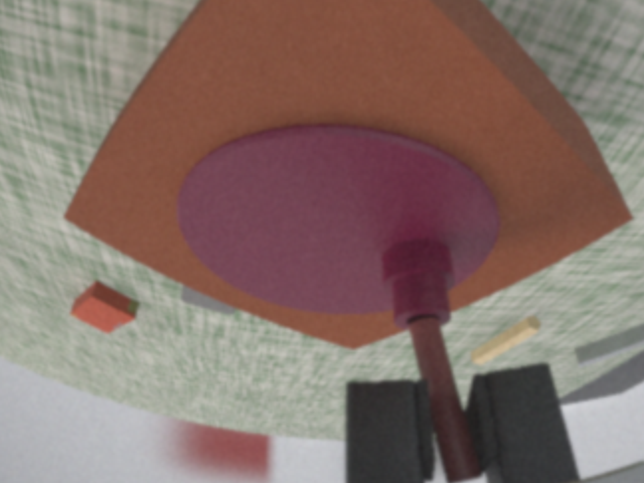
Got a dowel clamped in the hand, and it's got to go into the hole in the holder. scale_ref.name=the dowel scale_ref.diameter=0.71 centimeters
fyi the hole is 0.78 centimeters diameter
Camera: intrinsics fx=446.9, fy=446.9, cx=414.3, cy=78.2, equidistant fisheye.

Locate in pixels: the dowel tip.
(424, 324)
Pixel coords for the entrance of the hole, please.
(423, 320)
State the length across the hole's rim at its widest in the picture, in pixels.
35
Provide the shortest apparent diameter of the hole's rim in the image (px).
13
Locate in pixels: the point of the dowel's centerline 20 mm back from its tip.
(444, 405)
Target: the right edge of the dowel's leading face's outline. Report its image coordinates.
(439, 321)
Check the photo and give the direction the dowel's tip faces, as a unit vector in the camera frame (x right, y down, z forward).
[-0.20, -0.57, 0.80]
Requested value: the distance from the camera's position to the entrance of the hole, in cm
10.5 cm
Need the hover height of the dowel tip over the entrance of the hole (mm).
0.6
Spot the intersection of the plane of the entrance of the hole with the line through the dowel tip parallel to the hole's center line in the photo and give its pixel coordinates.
(423, 322)
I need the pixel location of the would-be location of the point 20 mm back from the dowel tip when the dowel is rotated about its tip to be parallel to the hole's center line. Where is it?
(433, 407)
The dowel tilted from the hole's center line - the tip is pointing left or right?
left
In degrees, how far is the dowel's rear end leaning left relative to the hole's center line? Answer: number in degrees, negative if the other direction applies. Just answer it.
-7
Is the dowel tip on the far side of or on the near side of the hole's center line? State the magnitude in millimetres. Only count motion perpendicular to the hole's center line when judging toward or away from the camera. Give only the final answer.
1.3 mm to the far side
